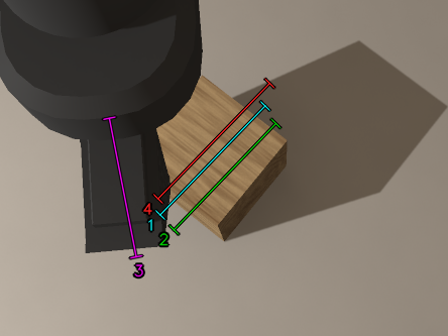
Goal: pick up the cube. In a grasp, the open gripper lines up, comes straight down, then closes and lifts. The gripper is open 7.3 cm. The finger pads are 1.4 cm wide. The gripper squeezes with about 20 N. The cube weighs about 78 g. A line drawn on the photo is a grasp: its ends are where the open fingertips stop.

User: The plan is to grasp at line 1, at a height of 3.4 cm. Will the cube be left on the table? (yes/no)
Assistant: no
